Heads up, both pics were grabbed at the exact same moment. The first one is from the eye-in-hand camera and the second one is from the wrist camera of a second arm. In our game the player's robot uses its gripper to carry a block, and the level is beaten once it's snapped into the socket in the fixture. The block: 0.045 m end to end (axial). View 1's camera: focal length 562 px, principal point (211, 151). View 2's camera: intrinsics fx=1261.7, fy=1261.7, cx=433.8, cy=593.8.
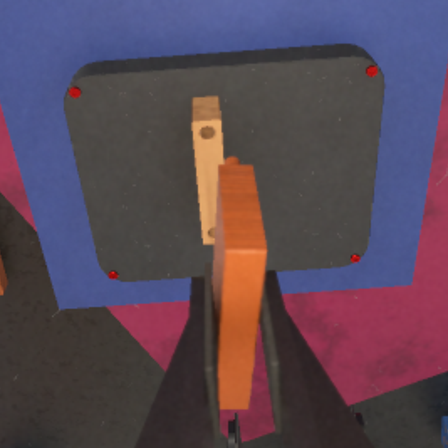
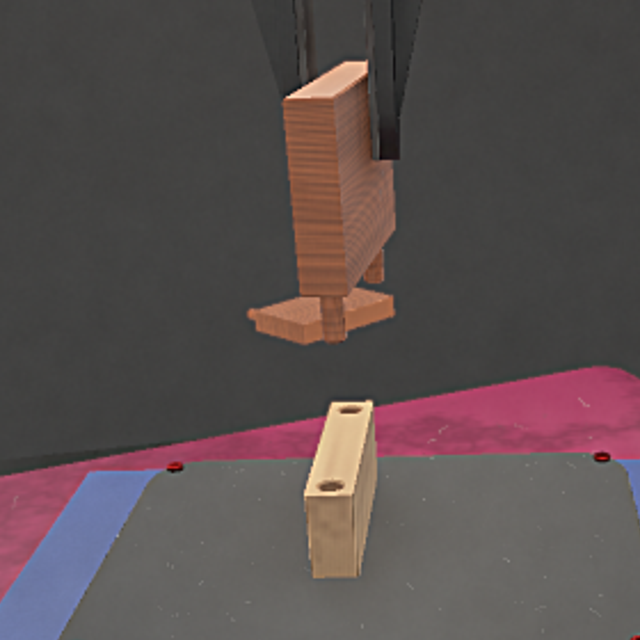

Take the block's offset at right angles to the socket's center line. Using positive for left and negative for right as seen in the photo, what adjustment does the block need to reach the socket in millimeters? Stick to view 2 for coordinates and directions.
+5.2 mm
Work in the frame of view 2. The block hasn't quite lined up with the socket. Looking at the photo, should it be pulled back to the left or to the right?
It should be pulled back to the left.
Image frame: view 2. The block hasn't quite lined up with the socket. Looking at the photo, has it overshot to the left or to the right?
It has overshot to the right.
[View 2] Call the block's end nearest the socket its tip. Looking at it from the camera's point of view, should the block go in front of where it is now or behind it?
front
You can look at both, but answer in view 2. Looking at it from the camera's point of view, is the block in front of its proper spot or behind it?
behind
